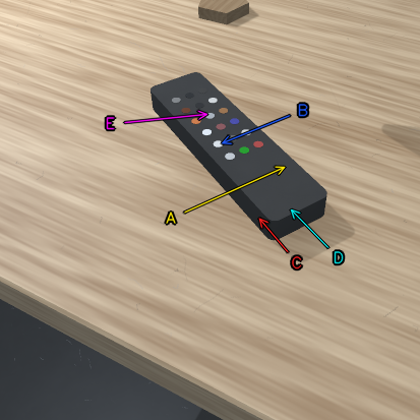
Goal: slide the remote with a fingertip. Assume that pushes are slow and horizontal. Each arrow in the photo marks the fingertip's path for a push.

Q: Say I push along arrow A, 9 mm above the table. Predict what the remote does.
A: It slides, and turns counterclockwise by about 30° (seen from above).
